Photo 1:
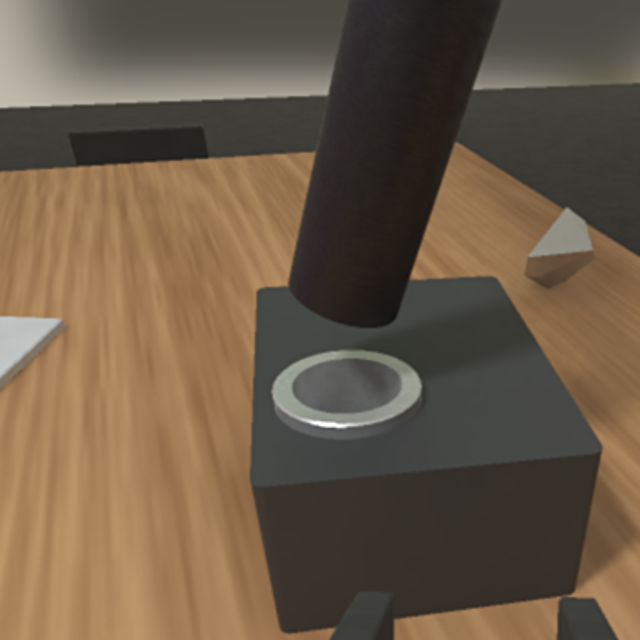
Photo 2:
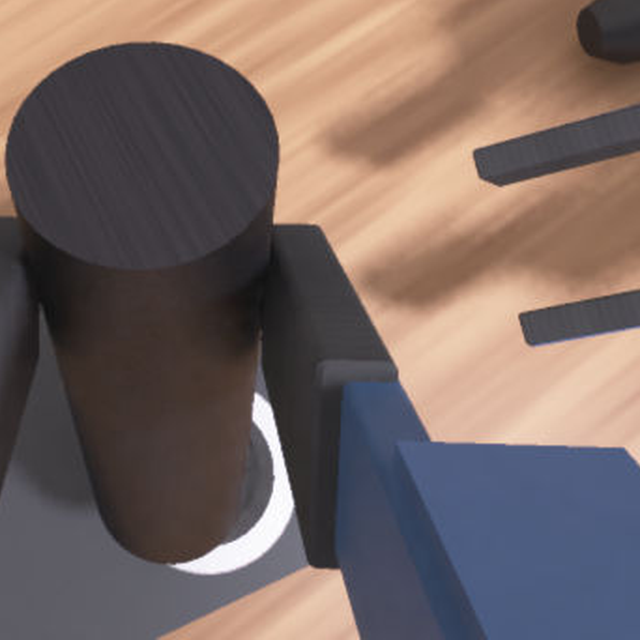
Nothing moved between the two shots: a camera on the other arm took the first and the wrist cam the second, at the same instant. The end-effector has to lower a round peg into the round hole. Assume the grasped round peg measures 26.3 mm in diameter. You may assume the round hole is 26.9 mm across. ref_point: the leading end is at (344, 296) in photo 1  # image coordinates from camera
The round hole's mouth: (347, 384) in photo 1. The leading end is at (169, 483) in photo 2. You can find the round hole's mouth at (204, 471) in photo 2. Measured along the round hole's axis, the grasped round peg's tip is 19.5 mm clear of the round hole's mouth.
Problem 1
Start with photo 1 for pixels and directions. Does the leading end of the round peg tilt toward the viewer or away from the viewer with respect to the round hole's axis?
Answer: away

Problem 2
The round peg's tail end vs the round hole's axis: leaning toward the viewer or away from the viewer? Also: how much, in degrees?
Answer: toward, 5.5 deg

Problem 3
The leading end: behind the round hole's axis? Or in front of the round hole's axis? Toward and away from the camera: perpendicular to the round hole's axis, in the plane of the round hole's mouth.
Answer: behind

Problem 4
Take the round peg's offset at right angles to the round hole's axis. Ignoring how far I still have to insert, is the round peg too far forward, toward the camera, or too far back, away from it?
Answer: It's too far back.

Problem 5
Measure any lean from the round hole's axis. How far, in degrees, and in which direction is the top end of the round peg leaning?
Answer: 17.7° to the right

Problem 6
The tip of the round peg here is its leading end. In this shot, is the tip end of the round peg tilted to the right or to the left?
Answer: It's tilted to the left.
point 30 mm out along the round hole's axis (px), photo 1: (337, 263)
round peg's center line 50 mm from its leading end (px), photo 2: (159, 370)
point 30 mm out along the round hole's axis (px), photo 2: (211, 474)
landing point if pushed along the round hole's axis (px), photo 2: (169, 480)
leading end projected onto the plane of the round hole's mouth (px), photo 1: (350, 370)

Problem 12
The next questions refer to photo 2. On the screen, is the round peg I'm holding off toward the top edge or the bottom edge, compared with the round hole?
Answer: bottom

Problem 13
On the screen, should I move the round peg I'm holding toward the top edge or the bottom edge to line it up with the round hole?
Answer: top
